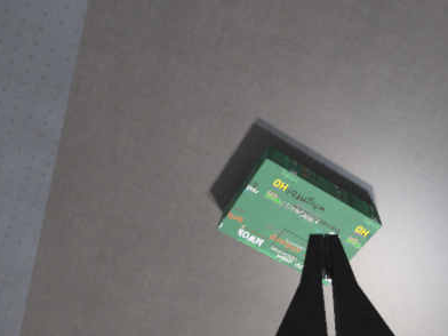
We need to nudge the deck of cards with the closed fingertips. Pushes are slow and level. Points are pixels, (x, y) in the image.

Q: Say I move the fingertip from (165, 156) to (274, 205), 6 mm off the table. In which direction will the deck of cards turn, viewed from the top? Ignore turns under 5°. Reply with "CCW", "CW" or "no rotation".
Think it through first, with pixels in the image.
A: In the image, it goes mostly right.
The center of mass is at (299, 219).
The push's line passes through the center of mass.
Pushing right, through the center of mass, slides it with almost no turn.
Answer: no rotation
